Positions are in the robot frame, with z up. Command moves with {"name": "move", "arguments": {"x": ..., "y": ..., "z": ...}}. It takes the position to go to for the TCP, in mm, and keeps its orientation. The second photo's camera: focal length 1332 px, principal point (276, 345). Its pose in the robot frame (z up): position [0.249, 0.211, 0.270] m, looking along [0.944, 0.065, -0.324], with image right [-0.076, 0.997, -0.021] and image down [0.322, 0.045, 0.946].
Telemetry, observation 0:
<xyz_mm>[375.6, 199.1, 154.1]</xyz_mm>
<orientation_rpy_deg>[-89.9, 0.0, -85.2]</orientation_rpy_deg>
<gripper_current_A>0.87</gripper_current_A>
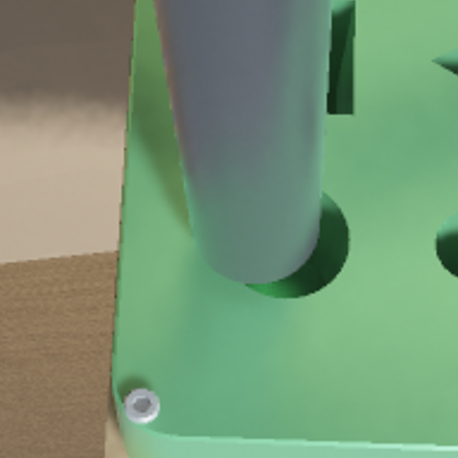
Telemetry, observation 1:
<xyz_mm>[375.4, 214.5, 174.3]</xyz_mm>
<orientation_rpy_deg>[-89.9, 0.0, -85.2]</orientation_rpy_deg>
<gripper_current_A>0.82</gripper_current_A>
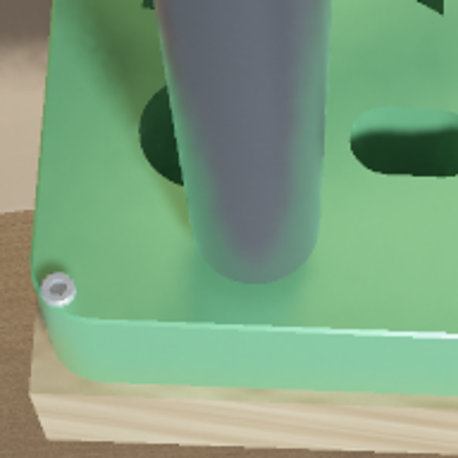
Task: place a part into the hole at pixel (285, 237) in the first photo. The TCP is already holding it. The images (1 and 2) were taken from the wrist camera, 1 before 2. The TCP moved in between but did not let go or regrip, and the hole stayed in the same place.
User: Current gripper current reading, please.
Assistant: 0.82 A

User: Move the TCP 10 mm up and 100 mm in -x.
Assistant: {"name": "move", "arguments": {"x": 275.4, "y": 214.5, "z": 184.3}}
